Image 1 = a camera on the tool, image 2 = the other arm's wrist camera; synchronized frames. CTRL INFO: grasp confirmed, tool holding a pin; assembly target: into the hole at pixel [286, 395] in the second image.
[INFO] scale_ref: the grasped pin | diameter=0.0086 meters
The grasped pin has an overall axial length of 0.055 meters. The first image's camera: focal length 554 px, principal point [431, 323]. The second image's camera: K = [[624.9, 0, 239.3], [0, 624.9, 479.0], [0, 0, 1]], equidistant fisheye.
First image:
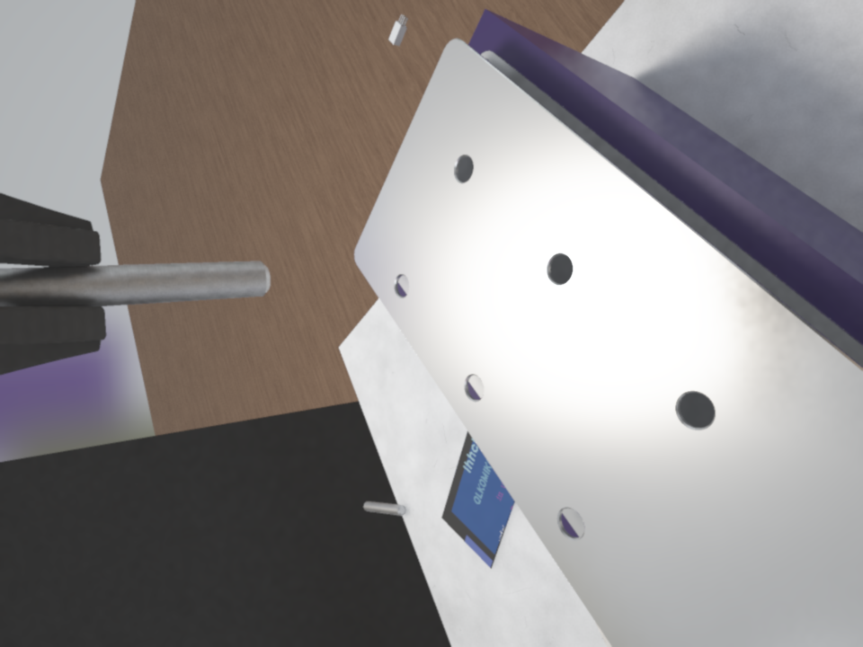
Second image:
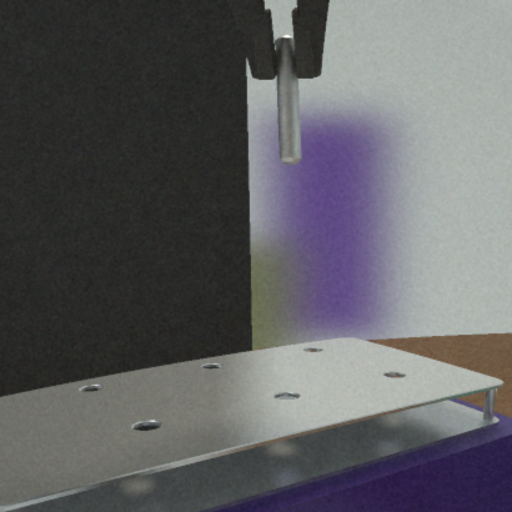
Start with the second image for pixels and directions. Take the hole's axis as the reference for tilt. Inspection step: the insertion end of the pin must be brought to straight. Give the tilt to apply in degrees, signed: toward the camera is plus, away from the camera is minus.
-8°
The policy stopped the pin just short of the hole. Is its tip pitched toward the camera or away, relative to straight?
Its tip is pitched toward the camera.
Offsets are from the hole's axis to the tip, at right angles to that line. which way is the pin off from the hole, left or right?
right
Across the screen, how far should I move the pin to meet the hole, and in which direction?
1.9 mm to the left
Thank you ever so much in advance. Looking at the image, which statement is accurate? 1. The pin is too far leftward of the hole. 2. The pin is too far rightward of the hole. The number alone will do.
2
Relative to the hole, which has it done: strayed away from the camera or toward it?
away
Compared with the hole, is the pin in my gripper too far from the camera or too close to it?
It's too far from the camera.
